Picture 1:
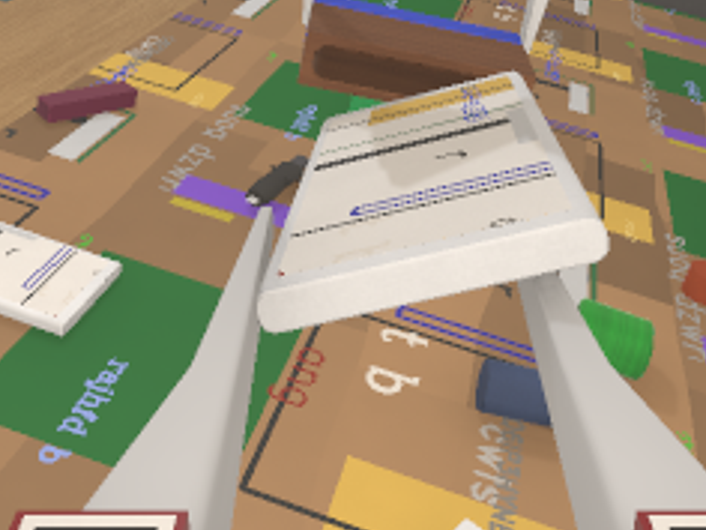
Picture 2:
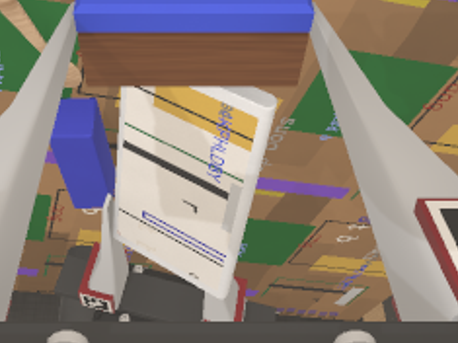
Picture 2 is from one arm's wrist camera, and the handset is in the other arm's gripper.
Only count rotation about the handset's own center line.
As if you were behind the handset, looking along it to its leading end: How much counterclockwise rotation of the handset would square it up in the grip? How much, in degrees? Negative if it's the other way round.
-14.7

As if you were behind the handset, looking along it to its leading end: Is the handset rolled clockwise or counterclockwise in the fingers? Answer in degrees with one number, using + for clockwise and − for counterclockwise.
-14.7

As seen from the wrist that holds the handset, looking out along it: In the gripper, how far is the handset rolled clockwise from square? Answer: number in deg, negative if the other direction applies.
-14.7

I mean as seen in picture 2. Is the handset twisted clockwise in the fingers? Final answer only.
Yes

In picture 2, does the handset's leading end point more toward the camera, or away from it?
Toward
